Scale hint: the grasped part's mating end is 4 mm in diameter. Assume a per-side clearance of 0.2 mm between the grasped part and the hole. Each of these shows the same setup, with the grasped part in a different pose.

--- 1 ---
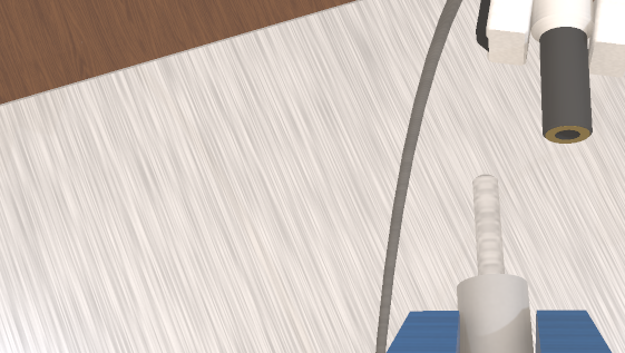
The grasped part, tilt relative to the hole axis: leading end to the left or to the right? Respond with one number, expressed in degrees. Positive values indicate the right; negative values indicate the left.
-4

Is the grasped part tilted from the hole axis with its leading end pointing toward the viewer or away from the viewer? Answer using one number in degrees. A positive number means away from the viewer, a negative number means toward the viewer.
7

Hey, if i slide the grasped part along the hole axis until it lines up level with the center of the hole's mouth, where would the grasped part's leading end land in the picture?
(484, 111)

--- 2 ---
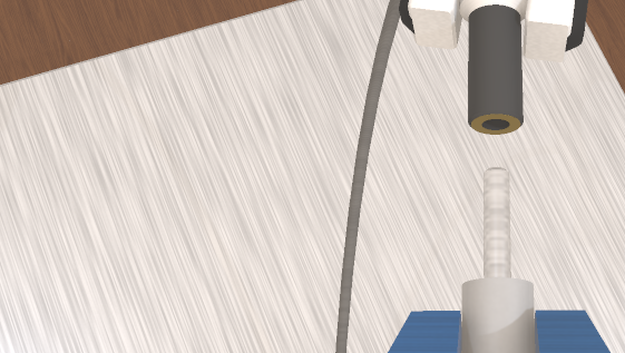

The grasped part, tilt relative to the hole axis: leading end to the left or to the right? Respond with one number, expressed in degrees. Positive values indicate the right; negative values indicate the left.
0

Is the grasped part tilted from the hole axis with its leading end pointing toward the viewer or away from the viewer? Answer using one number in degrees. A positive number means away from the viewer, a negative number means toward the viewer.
0

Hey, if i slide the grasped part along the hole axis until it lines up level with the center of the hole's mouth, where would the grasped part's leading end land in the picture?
(495, 124)

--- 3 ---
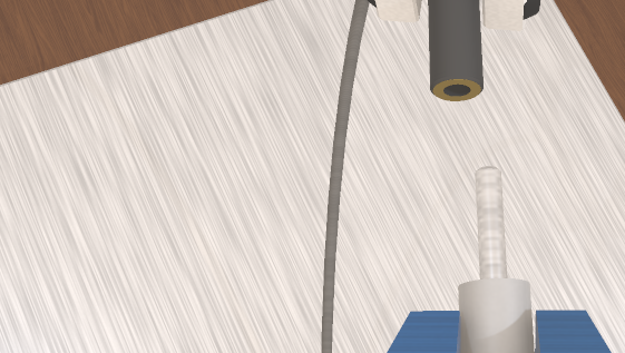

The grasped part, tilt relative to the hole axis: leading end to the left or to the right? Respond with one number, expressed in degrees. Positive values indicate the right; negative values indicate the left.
0

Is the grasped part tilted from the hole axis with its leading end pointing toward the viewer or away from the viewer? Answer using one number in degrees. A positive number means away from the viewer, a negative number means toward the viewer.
-2

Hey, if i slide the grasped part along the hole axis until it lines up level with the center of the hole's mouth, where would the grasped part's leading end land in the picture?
(483, 83)

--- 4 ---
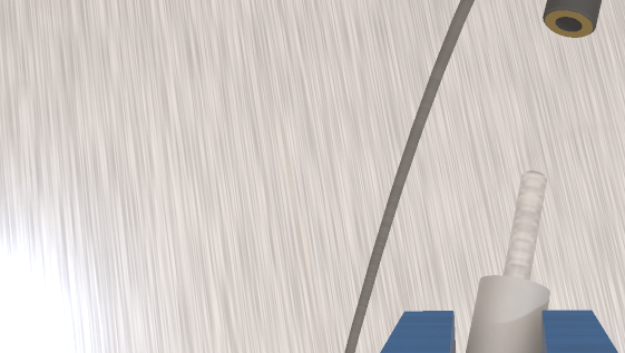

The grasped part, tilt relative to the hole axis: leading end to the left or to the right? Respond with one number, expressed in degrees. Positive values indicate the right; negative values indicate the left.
-3

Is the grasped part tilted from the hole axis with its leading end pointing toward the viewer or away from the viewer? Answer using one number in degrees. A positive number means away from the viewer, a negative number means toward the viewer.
2

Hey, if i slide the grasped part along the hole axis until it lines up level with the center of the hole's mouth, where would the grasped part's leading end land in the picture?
(567, 33)
